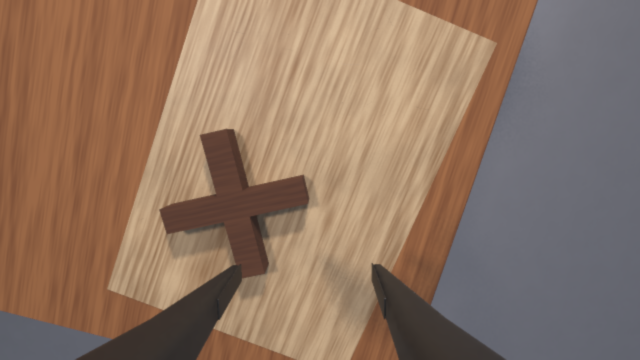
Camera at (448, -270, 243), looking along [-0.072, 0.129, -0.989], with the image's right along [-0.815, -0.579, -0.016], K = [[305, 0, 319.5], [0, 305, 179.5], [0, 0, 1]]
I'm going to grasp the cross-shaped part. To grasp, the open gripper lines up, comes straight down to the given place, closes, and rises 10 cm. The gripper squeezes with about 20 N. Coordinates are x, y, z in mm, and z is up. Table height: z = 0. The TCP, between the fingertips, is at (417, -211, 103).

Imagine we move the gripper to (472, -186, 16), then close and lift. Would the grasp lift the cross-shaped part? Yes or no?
No

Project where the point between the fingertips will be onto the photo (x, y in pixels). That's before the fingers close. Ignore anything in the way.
(236, 206)

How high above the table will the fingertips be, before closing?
16 mm

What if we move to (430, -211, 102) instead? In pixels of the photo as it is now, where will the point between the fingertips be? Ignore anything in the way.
(283, 255)

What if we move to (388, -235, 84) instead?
(375, 251)

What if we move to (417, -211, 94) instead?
(306, 263)

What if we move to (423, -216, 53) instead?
(308, 226)
